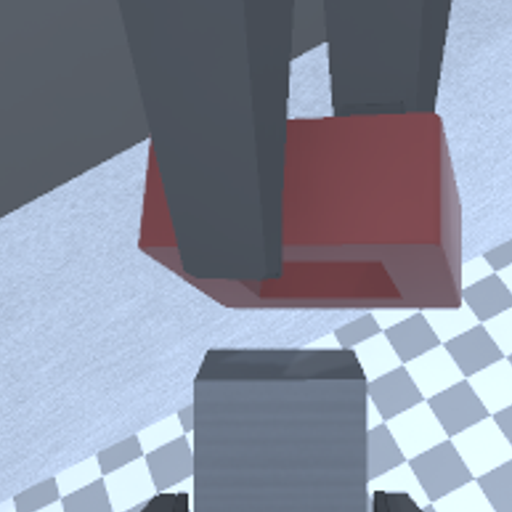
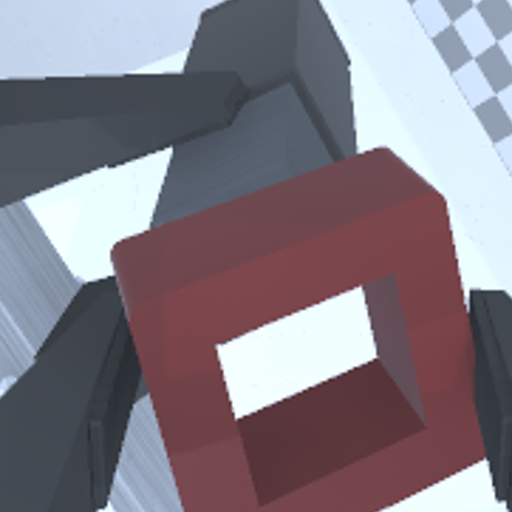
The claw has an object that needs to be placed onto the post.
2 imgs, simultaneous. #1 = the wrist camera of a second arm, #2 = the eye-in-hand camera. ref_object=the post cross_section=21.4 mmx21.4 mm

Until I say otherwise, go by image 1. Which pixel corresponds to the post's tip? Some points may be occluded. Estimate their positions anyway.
[280, 363]
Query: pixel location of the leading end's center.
[314, 281]
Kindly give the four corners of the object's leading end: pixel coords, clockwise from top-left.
[132, 246], [440, 242], [462, 309], [225, 308]
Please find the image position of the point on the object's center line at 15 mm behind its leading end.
[319, 179]
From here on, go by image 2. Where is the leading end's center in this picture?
[286, 319]
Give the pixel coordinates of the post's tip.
[251, 257]
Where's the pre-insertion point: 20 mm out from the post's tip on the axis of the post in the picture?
[241, 348]
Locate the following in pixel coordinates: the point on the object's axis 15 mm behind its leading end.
[323, 382]
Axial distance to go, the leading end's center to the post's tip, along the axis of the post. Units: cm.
1.06 cm
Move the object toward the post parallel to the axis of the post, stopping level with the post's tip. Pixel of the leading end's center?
[288, 273]
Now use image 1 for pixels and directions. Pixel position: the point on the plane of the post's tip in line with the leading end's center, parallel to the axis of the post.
[314, 358]
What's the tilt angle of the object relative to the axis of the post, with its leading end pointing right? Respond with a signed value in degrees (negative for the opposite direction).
-3
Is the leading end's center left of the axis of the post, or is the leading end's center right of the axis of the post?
Right
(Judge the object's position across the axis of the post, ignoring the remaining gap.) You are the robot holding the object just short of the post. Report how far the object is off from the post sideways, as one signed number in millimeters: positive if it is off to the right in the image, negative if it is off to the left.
+4.7 mm
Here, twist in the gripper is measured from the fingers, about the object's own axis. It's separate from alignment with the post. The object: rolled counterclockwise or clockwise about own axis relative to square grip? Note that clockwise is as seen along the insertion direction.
Counterclockwise
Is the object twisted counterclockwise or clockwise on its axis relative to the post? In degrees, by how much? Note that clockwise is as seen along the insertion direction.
Clockwise, 15°
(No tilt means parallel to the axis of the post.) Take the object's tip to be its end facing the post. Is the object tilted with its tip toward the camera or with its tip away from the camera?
It's tilted 19° with its tip toward the camera.
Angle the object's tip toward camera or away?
away
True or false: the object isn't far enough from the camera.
False
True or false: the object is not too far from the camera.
False
